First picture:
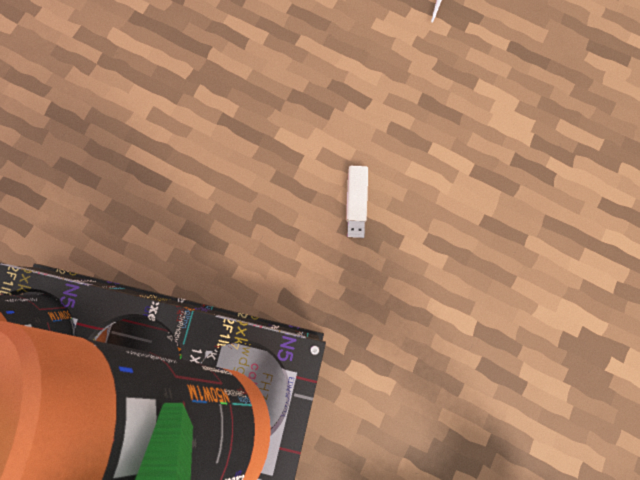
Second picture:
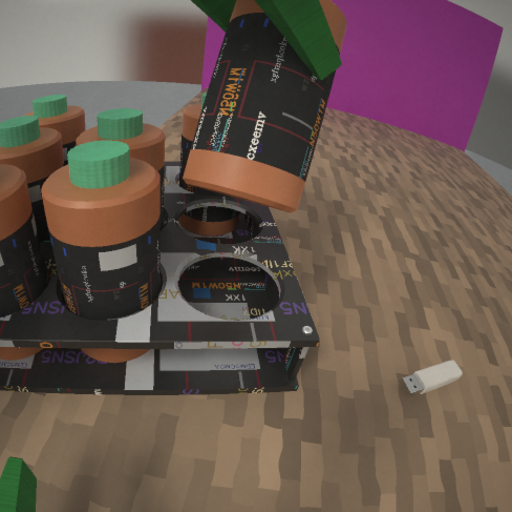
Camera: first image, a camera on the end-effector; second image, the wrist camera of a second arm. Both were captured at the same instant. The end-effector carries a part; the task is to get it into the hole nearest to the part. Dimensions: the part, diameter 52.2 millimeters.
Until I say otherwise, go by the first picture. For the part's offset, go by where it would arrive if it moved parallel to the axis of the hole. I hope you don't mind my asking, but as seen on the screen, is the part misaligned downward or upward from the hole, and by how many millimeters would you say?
Downward, 2.7 mm
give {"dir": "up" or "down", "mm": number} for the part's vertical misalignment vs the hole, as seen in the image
{"dir": "down", "mm": 2.7}
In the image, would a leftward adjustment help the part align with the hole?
Yes
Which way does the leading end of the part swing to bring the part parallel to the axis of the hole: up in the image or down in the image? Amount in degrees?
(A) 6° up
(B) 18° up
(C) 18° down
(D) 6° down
B
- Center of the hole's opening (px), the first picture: [237, 393]
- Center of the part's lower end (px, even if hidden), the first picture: [217, 434]
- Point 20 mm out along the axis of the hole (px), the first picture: [229, 405]
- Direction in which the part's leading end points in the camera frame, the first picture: [0.34, 0.42, 0.84]
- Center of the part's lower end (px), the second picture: [238, 197]
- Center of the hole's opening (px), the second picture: [230, 280]
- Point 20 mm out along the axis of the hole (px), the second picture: [234, 249]
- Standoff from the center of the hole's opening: 49.9 mm
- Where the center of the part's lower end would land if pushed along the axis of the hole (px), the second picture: [226, 282]
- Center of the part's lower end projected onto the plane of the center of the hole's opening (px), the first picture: [241, 398]
